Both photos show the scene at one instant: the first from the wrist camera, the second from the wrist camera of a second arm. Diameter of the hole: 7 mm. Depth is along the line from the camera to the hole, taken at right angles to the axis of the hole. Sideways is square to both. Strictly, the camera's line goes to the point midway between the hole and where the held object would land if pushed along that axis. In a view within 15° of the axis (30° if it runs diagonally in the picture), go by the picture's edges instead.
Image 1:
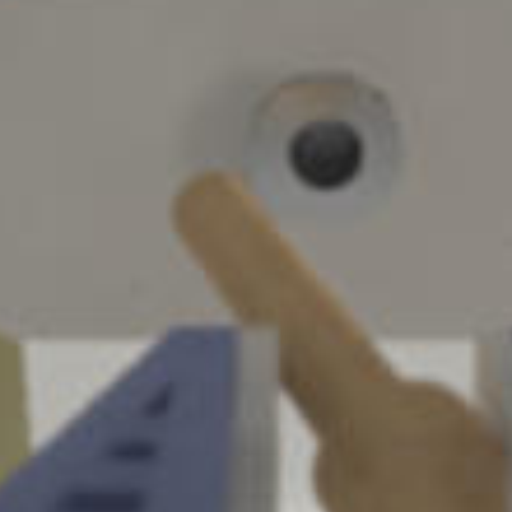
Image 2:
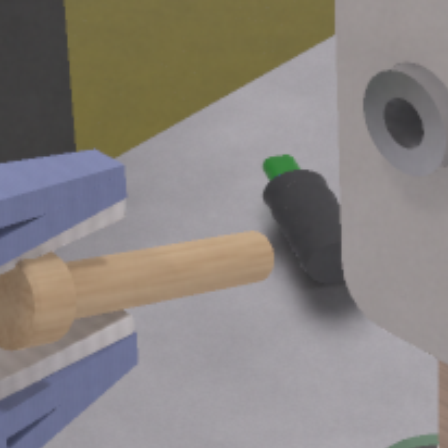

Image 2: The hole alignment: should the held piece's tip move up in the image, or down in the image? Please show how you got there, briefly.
Tip at [258, 255], hole at [403, 123]
Gap along the axis ≈ 24.7 mm
Pushed straight in, it lands at [395, 187]
Its miss has a component of 54.0 px down in the image
Scale that way ≈ 7.77 px/mm
Offset = 54.0 / 7.77 = 6.9 mm
Final answer: up
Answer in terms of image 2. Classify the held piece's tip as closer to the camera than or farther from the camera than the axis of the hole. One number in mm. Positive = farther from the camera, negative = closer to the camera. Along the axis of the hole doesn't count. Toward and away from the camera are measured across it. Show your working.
Image 2: tip at [258, 255], hole at [403, 123]
Image 1: tip at [207, 205], hole at [326, 154]
Let g be the gap along the axis, d the offset away from image 2's camera, and s the offset downward in image 2
s ≈ 6.9 mm
In image 2 it looks 23.5 mm out along the axis: 0.76 g + 0.65 d - 0.01 s = 23.5
In image 1 it looks 2.7 mm out along the axis: 0.23 g - 0.85 d + 0.48 s = 2.7
Solving: g = 24.7 mm, d = 7.4 mm
Final answer: 7.4
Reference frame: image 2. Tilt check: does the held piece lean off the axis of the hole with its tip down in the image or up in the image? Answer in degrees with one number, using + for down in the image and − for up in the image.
10
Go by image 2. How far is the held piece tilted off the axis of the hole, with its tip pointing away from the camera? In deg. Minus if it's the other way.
18
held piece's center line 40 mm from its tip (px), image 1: [407, 473]
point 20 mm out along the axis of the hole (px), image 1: [333, 210]
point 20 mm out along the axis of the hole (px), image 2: [292, 175]
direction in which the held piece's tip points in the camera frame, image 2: [0.66, 0.04, 0.75]
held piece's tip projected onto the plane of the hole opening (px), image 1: [219, 136]
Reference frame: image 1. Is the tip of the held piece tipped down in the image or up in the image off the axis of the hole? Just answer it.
up
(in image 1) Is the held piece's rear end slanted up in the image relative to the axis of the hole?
no
